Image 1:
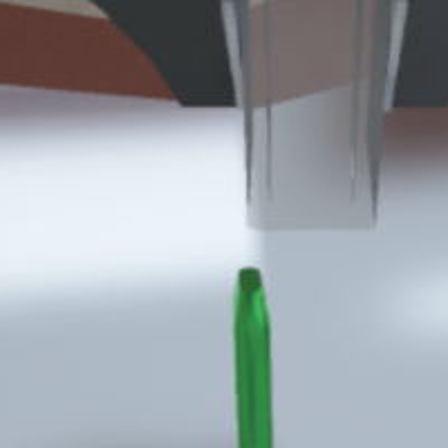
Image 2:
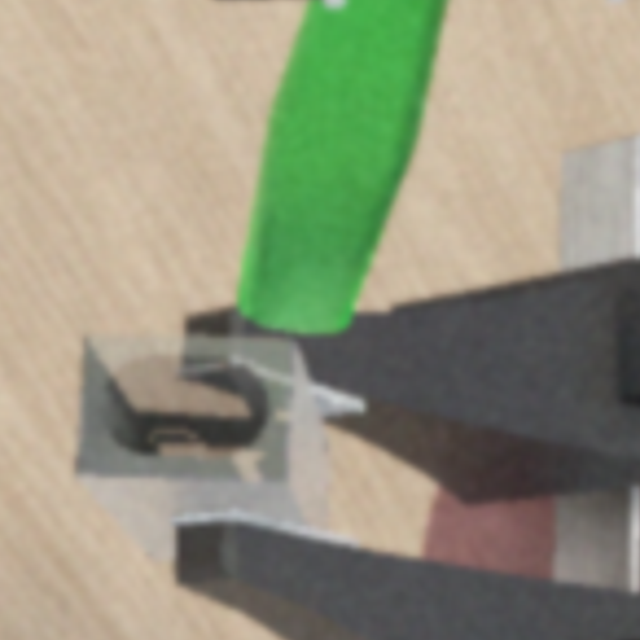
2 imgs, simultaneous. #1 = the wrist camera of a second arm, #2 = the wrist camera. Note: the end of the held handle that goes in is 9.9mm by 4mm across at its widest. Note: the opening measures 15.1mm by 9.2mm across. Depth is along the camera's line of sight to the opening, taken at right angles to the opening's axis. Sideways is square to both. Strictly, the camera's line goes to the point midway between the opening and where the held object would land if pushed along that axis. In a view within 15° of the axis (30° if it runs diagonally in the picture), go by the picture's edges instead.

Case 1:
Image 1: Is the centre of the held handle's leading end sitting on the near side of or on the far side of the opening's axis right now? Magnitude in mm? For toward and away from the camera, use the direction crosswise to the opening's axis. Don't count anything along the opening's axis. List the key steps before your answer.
Image 1: leading end at [249, 279], opening at [310, 181]
Image 2: leading end at [290, 317], opening at [184, 406]
Let g be the gap along the axis, d the offset away from image 1's camera, and s the offset to the right in image 1
s ≈ -6.7 mm
In image 1 it looks 10.4 mm out along the axis: 0.85 g - 0.53 d - 0.02 s = 10.4
In image 2 it looks 11.8 mm across the axis (right is positive): -0.83 d - 0.55 s = 11.8
Solving: g = 6.0 mm, d = -9.8 mm
So: 9.8 mm to the near side
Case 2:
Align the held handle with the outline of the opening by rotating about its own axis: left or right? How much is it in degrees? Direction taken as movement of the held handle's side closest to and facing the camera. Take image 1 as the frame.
5 degrees left
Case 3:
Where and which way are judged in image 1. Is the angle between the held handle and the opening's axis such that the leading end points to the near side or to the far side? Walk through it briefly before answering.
Leading end at [249, 279]
20 mm back along its center line: [254, 429]
If it were straight, that would be at [254, 410]
The difference has a component of 21.5 px to the near side
At about 5.91 px/mm, that's 21.5 / 5.91 = 3.6 mm
Its back end leans asin(3.6 / 20) = 10° that way, so its leading end points to the far side
So: Far side
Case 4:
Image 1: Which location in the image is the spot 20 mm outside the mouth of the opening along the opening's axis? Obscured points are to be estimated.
[308, 320]
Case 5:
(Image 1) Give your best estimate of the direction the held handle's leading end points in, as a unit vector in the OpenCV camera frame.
[0.01, -0.82, -0.57]
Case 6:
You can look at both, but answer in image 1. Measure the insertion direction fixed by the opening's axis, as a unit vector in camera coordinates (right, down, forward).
[0.02, -0.70, -0.71]
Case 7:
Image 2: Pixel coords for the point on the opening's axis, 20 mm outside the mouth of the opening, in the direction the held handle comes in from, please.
[145, 339]
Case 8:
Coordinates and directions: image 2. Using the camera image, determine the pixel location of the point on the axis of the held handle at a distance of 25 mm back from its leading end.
[318, 218]
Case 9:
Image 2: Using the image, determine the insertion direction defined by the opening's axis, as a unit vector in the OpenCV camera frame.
[0.01, 0.15, 0.99]
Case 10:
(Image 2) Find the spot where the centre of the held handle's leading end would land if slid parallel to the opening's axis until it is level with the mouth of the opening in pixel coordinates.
[297, 338]
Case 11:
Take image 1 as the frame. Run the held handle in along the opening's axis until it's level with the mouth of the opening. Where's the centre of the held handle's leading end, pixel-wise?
[248, 232]
